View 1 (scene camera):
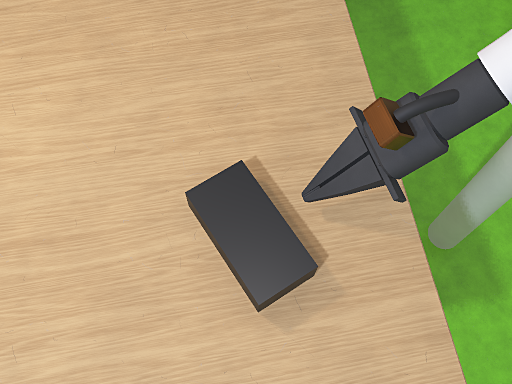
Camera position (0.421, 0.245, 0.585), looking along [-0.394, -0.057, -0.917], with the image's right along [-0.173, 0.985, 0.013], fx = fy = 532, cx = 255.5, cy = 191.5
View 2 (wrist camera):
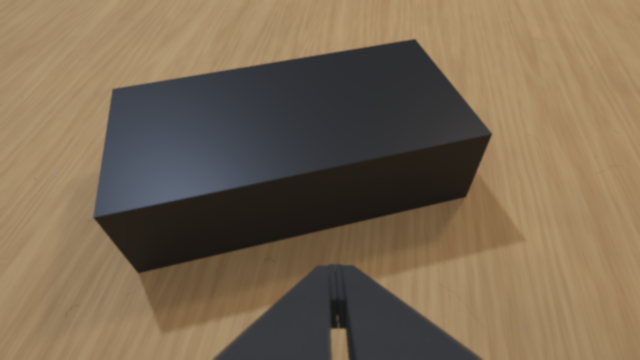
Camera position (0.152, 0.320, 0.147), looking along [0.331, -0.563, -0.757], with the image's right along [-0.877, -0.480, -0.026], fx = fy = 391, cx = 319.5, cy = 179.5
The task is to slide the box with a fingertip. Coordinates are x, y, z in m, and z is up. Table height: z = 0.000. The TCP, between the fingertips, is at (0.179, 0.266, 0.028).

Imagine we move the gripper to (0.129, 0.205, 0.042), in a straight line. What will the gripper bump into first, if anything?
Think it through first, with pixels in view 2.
Path of the gripper's tip: (335, 276) to (544, 178)
Height above the table: 0.028 m to 0.042 m
Nothing is in the way.
Answer: Nothing
